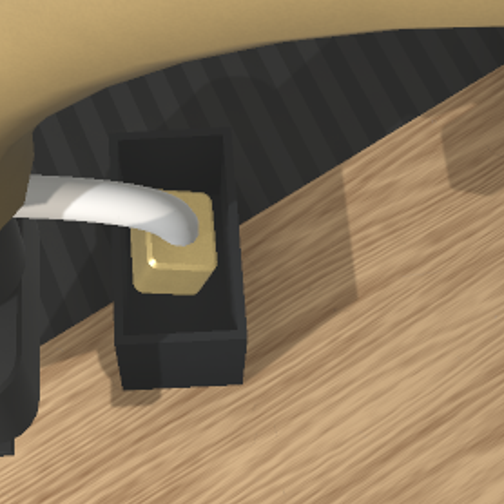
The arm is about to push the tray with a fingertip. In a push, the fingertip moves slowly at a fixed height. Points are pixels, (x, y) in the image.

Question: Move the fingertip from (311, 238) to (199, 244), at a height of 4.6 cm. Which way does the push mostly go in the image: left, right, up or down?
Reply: left

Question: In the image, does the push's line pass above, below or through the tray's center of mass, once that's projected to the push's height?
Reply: Through it

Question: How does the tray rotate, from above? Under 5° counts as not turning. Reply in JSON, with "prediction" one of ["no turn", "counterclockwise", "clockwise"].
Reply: {"prediction": "no turn"}
